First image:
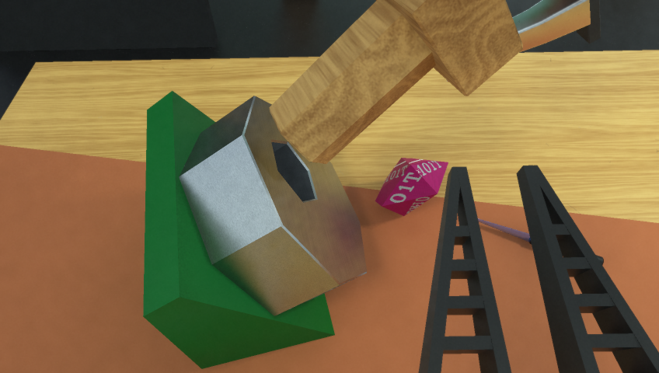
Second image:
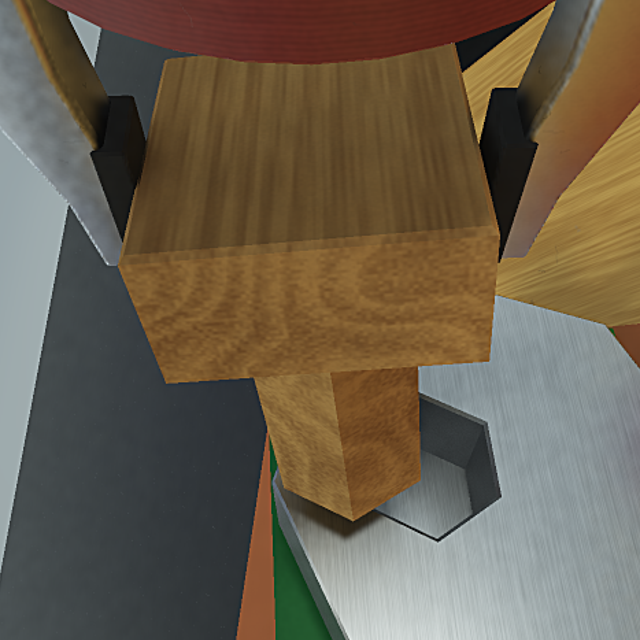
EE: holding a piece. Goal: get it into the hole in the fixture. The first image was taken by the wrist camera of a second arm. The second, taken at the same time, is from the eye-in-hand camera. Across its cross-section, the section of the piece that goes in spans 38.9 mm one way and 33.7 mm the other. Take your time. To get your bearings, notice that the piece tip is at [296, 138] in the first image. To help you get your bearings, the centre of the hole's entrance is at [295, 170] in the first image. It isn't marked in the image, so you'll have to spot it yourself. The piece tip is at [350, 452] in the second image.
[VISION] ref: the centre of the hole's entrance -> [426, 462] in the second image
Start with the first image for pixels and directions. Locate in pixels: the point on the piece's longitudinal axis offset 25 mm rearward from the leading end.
[334, 102]
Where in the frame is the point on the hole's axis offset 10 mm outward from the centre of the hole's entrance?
[310, 161]
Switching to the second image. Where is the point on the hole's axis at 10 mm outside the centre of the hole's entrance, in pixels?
[430, 449]
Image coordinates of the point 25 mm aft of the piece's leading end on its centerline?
[342, 395]
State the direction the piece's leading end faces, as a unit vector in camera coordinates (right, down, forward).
[0.11, 0.68, 0.72]
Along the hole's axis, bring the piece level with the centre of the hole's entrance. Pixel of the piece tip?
[349, 473]
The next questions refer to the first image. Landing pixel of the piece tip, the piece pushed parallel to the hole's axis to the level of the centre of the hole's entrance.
[271, 154]
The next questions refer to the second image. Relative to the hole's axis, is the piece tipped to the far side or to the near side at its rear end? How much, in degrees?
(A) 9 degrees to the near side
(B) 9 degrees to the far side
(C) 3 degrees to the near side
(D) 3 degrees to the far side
B
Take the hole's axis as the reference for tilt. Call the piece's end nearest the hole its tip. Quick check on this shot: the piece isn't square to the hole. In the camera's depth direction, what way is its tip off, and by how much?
Toward the camera, 9°
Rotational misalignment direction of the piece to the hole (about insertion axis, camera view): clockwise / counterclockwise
clockwise
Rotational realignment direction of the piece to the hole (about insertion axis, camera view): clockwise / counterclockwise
counterclockwise
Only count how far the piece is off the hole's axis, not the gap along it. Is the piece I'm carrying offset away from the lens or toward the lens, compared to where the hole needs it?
It's offset toward the lens.
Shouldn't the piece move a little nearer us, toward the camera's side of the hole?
No
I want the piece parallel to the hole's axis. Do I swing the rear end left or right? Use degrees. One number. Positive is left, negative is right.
-8
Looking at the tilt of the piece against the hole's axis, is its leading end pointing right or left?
Right
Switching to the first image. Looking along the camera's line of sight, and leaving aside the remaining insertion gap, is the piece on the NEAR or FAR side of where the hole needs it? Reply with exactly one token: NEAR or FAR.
NEAR
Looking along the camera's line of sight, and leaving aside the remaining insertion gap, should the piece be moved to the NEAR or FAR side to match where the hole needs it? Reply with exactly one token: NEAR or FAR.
FAR
